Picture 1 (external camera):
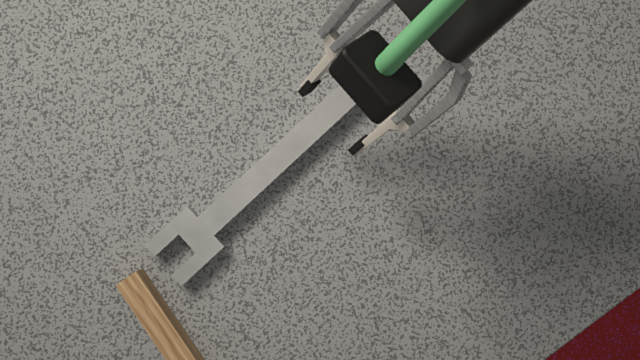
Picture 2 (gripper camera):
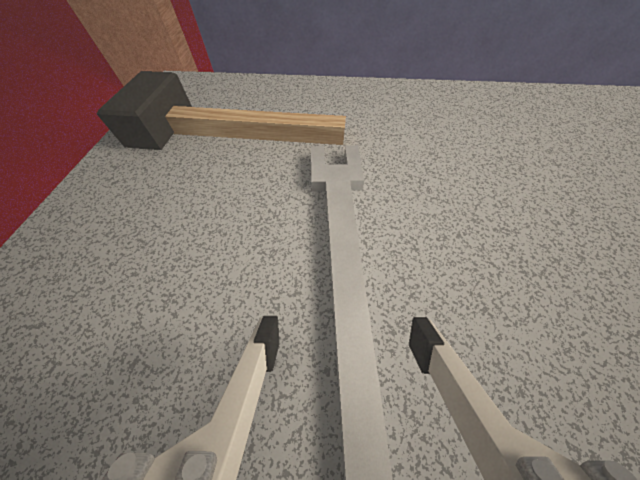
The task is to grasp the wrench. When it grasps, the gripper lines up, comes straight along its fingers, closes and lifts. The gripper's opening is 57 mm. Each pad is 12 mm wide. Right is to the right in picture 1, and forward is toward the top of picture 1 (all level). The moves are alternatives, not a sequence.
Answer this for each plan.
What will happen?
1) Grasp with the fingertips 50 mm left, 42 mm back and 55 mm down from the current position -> It's held firmly, and lifts cleanly.
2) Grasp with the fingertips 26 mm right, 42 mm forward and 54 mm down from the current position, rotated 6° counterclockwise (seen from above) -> It swings in the fingers, since they grip too far from its center of mass.
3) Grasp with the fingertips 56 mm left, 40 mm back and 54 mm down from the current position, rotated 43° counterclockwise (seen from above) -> It slips out of the fingers as they lift.
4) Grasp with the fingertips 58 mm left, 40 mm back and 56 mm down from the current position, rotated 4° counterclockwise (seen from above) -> It's held firmly, and lifts cleanly.
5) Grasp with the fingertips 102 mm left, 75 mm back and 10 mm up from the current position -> The fingers miss it, and close on air.
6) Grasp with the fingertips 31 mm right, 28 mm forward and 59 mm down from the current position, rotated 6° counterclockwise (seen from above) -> A finger hits the table on the way in.
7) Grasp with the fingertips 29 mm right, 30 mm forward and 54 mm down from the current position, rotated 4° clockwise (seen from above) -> It swings in the fingers, since they grip too far from its center of mass.
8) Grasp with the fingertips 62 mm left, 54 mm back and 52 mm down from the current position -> It's held firmly, and lifts cleanly.
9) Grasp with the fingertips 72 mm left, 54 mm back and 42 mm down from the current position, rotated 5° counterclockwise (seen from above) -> The fingers miss it, and close on air.
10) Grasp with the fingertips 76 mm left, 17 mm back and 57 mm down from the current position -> A finger hits the wrench on the way in.
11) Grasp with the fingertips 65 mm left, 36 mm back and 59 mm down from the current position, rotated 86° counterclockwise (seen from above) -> A finger hits the wrench on the way in.
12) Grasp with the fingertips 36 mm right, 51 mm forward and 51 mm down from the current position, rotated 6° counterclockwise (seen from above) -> It swings in the fingers, since they grip too far from its center of mass.
